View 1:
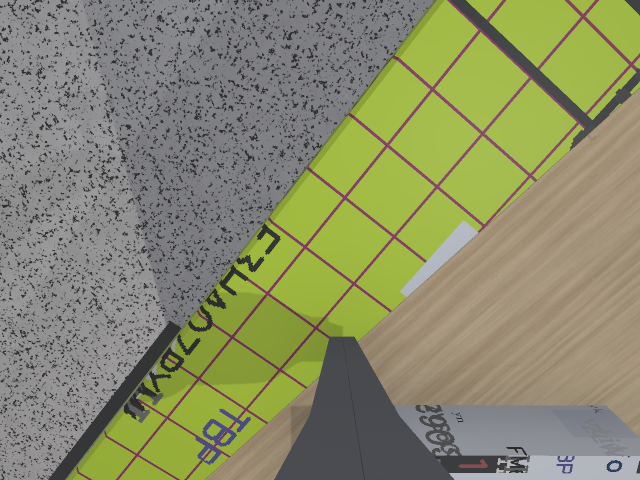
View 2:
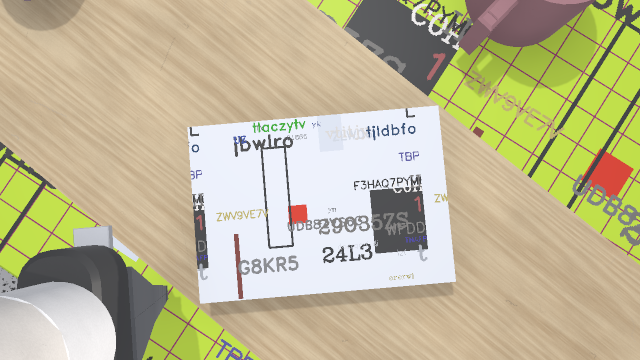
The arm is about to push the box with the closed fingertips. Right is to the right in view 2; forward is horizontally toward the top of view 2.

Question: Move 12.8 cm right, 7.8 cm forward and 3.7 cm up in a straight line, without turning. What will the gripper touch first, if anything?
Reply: The box
